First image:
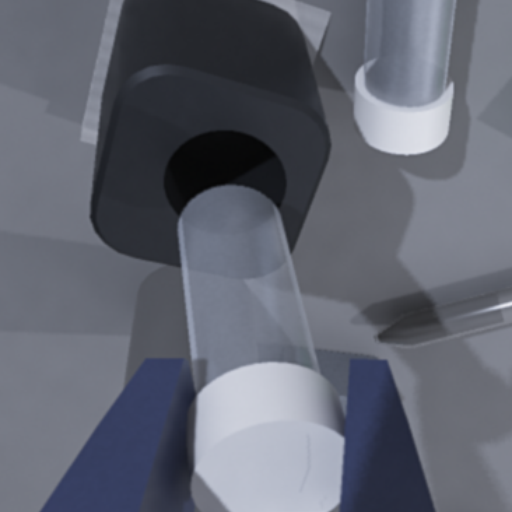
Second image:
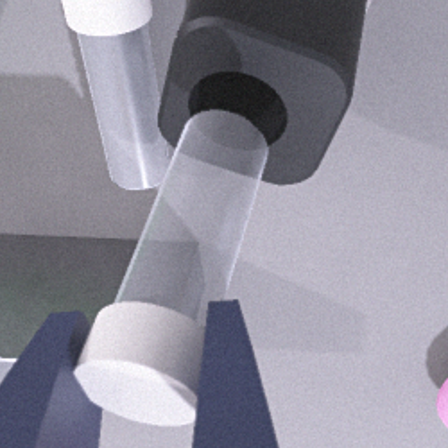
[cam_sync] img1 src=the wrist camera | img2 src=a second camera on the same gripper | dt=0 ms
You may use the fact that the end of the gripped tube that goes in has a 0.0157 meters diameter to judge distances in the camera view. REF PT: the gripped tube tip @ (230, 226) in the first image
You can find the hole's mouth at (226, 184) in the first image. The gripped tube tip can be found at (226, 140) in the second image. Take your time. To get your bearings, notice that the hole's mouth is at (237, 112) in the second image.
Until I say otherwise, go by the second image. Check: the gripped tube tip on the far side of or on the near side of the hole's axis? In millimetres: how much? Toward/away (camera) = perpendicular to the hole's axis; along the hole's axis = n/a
1.6 mm to the near side

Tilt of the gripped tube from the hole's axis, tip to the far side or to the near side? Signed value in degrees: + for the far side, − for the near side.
-1

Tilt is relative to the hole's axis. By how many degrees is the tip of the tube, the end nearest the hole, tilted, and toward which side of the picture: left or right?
3° to the right
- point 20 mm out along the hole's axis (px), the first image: (232, 255)
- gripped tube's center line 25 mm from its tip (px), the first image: (248, 327)
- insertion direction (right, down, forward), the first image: [-0.22, -0.65, 0.73]
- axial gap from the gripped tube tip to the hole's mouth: 9.6 mm
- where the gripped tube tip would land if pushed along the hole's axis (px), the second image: (236, 105)
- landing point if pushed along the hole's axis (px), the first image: (227, 193)

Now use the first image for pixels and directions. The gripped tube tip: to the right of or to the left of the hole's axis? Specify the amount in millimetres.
0.0 mm
